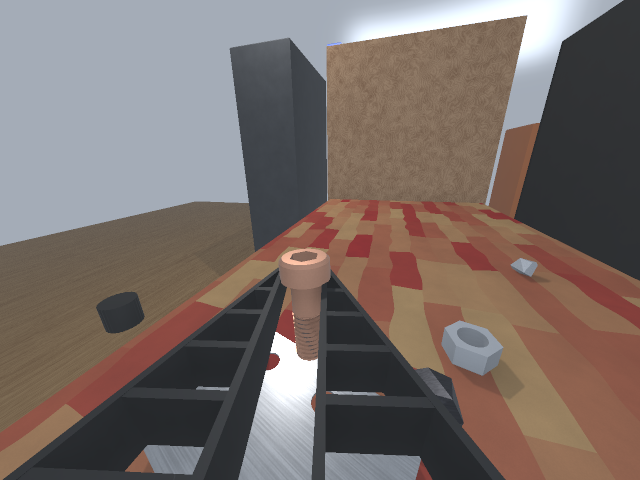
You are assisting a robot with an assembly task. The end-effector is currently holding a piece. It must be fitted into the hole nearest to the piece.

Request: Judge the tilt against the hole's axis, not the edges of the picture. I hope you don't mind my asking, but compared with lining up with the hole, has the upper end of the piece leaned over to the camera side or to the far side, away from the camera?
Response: Far side
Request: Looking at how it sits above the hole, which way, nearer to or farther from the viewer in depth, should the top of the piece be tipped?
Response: Toward the viewer
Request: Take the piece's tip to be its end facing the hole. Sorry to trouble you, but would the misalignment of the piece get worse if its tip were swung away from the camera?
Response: No
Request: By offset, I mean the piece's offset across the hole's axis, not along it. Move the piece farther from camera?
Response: Yes
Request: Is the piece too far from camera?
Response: No
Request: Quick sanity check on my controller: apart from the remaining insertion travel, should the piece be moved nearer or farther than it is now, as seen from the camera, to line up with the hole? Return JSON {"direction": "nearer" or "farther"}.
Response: {"direction": "farther"}
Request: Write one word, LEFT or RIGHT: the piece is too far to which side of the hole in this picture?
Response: LEFT
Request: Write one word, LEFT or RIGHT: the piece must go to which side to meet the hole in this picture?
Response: RIGHT
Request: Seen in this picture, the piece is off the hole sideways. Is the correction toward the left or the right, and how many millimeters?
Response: Toward the right, 7.1 mm
